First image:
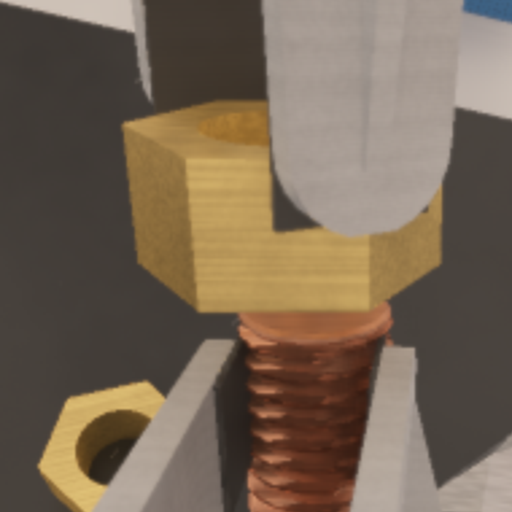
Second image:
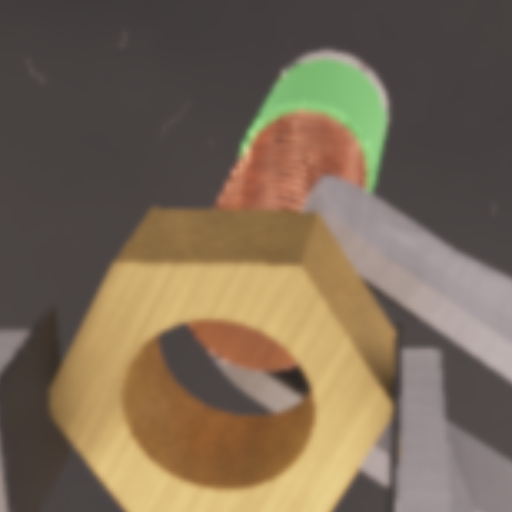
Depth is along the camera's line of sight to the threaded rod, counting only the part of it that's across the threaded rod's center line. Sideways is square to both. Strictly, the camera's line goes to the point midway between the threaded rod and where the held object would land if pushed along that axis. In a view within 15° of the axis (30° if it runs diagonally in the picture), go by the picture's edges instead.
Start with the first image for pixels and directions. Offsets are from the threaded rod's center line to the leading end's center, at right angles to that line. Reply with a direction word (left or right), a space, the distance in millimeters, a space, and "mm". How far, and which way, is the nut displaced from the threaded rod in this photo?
left 3 mm
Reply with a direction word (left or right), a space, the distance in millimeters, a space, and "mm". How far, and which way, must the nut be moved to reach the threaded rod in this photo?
right 3 mm
